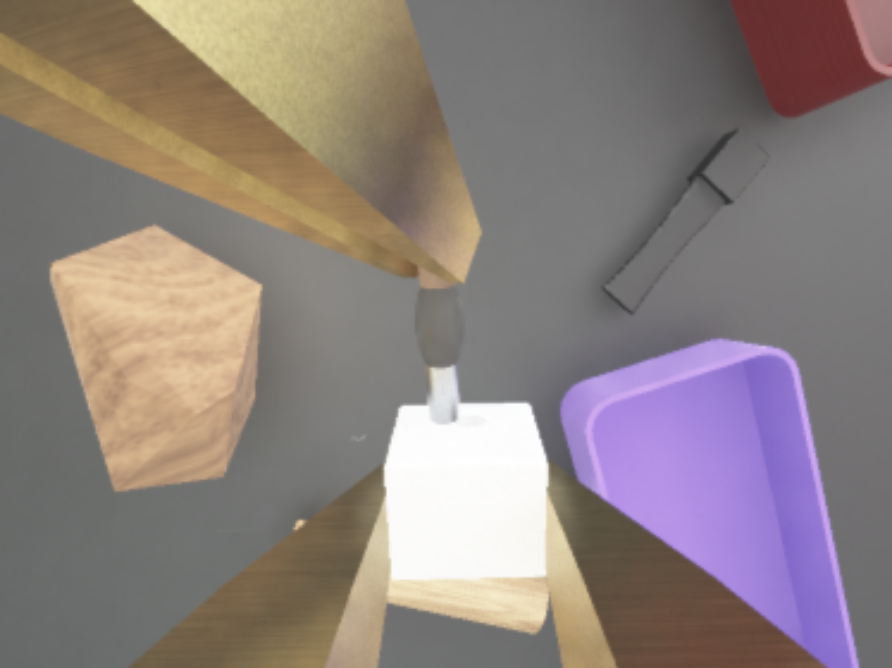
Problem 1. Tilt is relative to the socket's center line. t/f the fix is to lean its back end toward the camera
false
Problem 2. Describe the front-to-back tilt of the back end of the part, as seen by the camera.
Leaning toward the camera
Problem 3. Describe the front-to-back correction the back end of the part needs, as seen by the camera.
Leaning away from the camera
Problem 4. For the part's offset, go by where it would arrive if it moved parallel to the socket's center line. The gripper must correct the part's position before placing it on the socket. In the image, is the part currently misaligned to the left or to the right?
To the left
